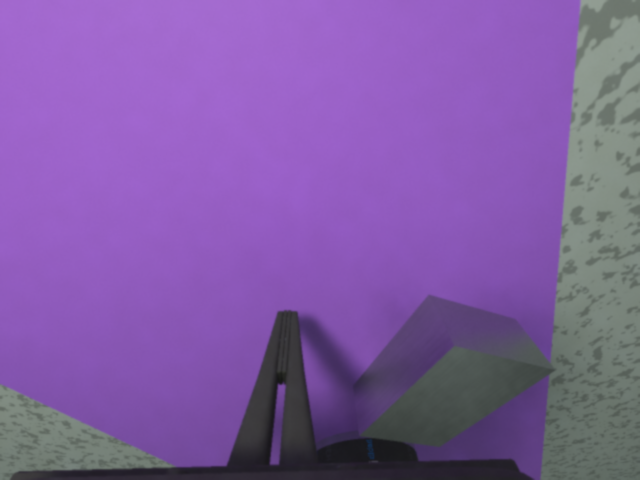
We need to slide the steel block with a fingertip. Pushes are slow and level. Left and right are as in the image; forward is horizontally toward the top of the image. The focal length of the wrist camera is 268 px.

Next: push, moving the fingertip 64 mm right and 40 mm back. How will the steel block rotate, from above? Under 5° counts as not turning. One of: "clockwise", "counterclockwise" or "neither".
neither

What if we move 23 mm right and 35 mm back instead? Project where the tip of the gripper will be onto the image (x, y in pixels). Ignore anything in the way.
[340, 363]

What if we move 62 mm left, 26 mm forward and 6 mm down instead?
[116, 260]

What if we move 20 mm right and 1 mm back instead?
[336, 316]

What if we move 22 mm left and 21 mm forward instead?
[224, 278]
